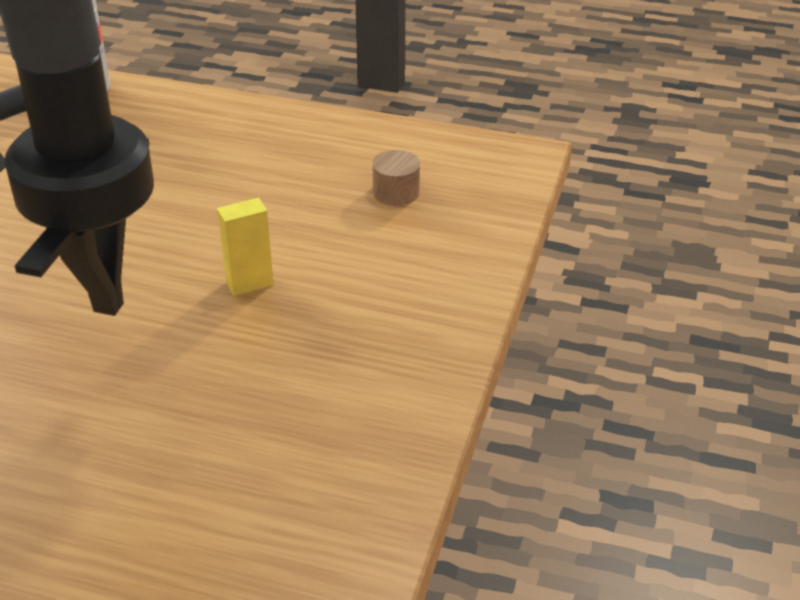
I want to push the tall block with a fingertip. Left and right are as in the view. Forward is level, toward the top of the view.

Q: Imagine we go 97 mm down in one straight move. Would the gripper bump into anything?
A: Yes.
